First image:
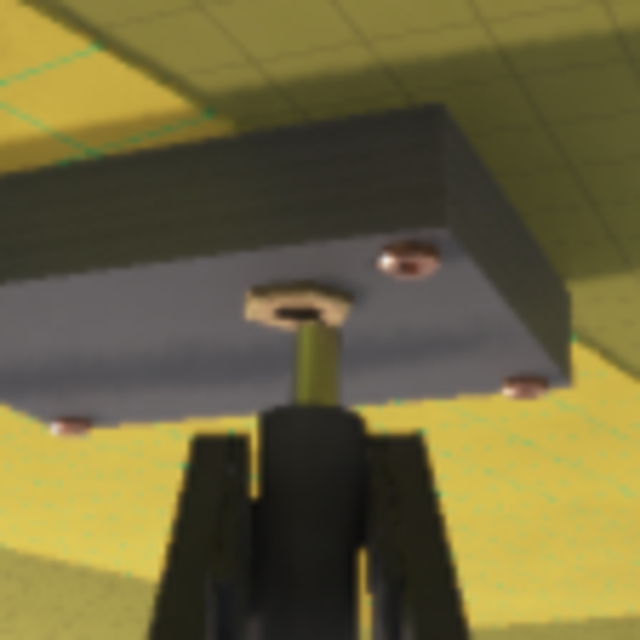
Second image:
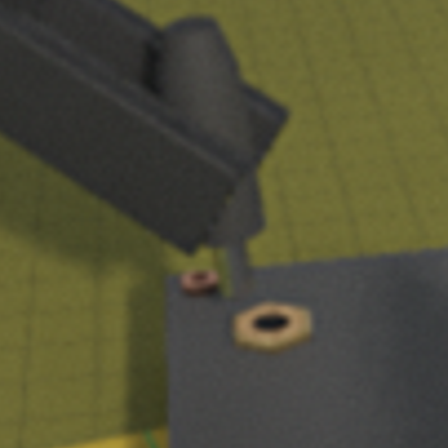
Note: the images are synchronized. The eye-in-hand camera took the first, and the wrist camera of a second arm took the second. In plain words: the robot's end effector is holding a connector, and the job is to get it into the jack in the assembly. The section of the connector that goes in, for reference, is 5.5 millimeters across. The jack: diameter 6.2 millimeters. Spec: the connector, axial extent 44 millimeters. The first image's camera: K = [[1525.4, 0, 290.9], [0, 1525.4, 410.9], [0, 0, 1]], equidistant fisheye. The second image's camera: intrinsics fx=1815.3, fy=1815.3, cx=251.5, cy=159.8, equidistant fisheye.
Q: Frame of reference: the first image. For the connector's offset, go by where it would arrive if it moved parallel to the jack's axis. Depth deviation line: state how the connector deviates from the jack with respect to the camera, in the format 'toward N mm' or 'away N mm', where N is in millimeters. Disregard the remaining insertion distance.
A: toward 6 mm
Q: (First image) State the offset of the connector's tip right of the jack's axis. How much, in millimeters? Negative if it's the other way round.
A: 2
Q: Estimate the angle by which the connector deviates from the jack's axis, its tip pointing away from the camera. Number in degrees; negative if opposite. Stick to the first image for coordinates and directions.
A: 4
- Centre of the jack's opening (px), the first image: (298, 313)
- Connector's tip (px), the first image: (317, 326)
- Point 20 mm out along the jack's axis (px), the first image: (294, 484)
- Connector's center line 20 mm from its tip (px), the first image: (309, 502)
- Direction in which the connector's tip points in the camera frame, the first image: [0.05, -0.95, 0.32]
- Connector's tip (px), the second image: (238, 292)
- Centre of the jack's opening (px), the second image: (271, 322)
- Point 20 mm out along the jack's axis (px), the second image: (260, 203)
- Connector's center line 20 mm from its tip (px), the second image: (216, 174)
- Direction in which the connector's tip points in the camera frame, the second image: [0.15, 0.90, 0.41]
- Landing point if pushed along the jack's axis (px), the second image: (240, 312)
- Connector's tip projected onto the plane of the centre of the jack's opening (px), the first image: (317, 297)
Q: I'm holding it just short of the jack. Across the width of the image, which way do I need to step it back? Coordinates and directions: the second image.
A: To the right.
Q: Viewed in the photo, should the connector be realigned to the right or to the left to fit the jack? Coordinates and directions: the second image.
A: Right
